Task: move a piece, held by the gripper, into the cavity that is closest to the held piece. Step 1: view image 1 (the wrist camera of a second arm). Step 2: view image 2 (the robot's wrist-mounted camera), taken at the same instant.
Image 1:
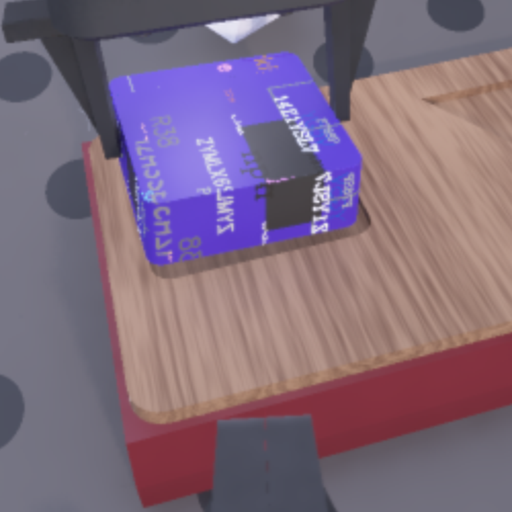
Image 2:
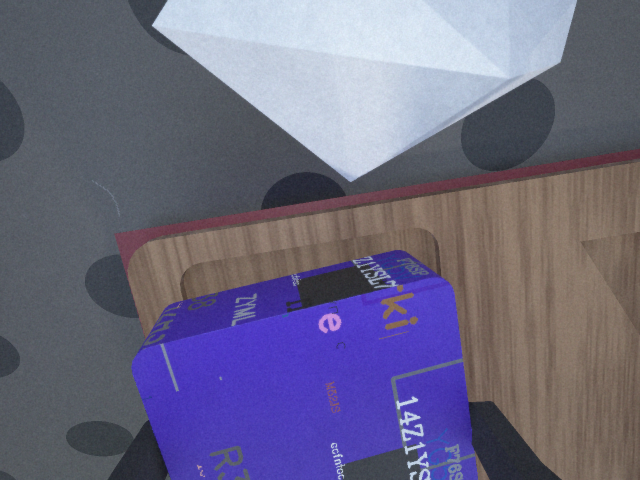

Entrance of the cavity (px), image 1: (241, 182)
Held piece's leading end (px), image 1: (229, 177)
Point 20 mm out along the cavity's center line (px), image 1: (235, 129)
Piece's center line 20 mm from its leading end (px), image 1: (228, 121)
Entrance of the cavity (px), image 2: (326, 362)
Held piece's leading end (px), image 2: (313, 387)
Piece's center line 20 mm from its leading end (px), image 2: (326, 446)
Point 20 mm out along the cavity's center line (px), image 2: (333, 413)
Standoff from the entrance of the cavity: 5.6 mm
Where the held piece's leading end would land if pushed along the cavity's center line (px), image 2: (312, 374)
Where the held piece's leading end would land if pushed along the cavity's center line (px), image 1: (230, 191)
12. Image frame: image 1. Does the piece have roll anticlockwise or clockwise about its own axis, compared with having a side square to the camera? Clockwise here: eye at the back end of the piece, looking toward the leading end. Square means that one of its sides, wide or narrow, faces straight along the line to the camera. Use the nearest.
Anticlockwise
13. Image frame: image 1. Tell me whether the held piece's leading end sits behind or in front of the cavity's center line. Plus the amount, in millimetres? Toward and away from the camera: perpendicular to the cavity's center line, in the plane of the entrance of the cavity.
In front, 3.5 mm
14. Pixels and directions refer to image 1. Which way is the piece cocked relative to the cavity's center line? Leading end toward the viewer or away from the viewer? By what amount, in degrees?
Toward, 1 deg
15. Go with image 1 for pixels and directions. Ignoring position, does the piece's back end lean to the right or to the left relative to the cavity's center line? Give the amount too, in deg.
Right, 5 deg
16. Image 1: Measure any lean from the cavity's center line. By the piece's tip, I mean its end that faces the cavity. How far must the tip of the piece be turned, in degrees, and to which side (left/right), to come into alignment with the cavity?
5 degrees, right
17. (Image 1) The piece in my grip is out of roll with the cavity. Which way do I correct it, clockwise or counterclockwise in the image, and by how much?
Clockwise, by 3°.
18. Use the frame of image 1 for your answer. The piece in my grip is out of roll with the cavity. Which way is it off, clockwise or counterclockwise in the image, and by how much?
Counterclockwise, by 3°.
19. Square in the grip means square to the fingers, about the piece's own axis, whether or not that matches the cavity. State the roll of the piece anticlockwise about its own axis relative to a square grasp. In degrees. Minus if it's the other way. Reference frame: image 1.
+9
